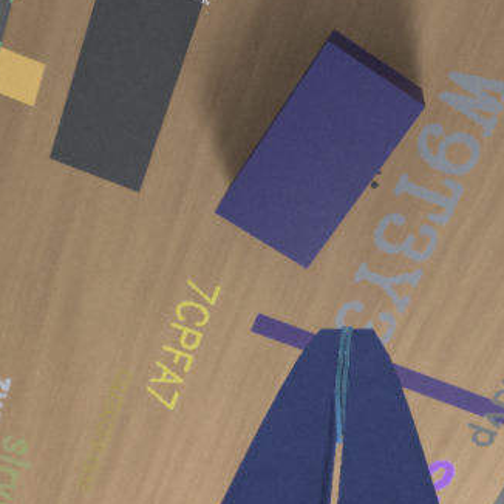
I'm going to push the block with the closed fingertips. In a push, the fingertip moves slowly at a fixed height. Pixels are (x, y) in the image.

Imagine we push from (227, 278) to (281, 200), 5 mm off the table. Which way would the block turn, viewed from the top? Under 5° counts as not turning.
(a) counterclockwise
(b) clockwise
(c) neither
c
